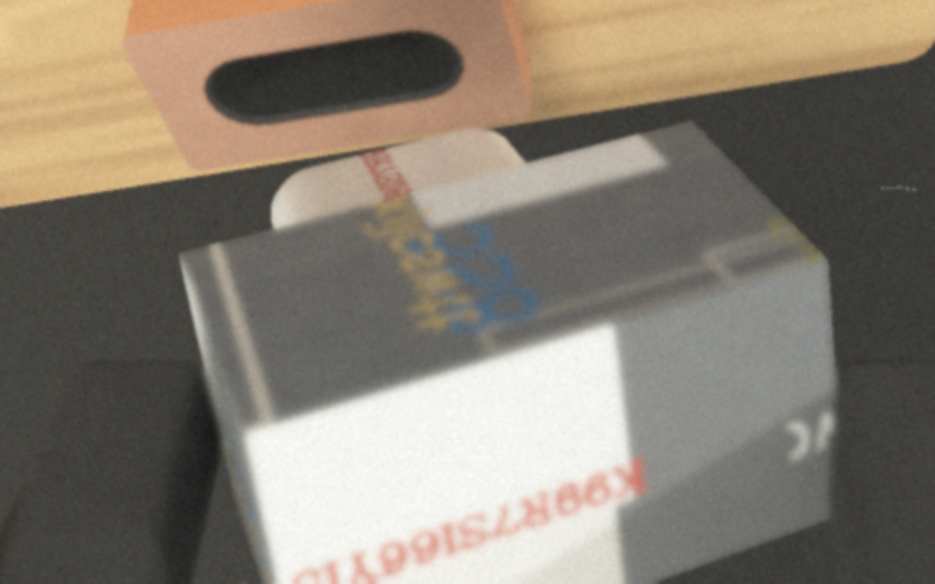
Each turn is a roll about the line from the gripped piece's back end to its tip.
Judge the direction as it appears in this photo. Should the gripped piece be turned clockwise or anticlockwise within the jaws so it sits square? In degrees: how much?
Clockwise, 6°

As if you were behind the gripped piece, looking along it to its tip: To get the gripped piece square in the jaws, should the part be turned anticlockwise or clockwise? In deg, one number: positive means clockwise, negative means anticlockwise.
6

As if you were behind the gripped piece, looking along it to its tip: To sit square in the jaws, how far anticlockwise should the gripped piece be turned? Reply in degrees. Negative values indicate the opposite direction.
-6
